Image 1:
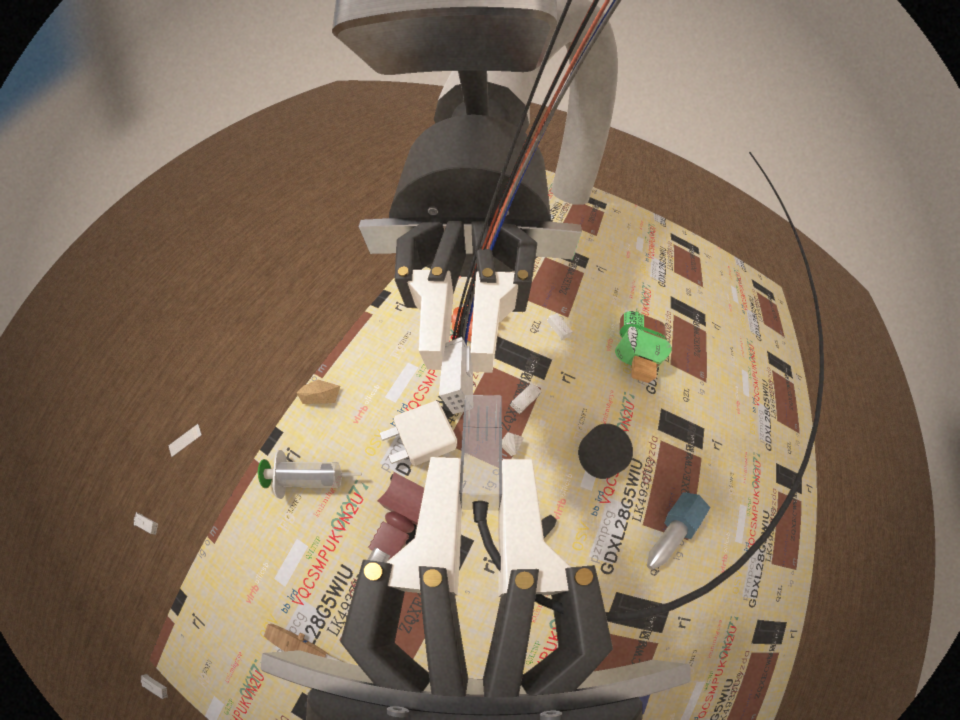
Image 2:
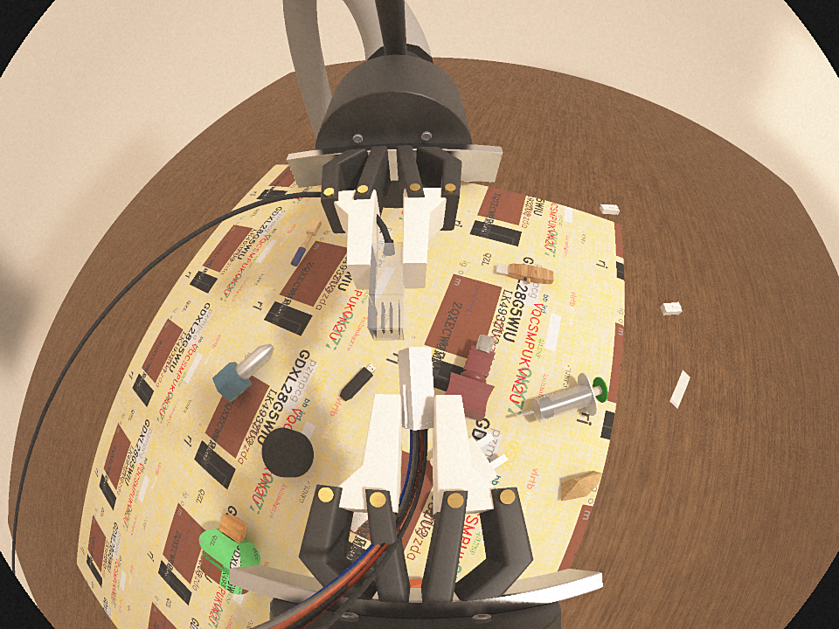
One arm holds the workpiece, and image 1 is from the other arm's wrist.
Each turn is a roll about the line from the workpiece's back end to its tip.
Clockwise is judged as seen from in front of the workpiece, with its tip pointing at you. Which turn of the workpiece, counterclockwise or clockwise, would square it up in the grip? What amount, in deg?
23° clockwise

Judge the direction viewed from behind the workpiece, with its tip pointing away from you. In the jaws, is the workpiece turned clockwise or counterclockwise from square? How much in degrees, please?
23° clockwise

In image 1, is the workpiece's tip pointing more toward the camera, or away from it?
toward

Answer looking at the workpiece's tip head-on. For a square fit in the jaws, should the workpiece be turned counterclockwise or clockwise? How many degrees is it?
23° clockwise
